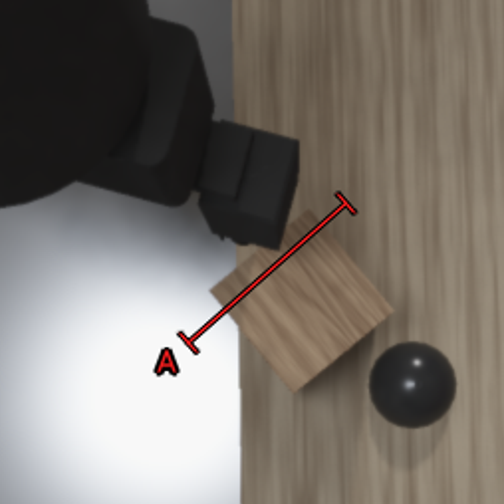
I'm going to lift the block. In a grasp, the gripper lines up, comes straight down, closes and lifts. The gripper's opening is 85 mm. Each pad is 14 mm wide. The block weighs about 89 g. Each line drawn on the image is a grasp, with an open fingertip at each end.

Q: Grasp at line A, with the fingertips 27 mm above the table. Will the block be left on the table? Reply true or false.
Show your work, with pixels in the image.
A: Open fingertips: [188, 342] and [346, 203]
Way in: clear.
The fingers overlap it by 41 mm from their tips.
Width at the pads: 46 mm
Once gripped, the pads press on it head-on.
Weight: about 89 g
Center of mass: [300, 310], 22 mm horizontally from the middle of where it's gripped
The pads can hold that.
Answer: false
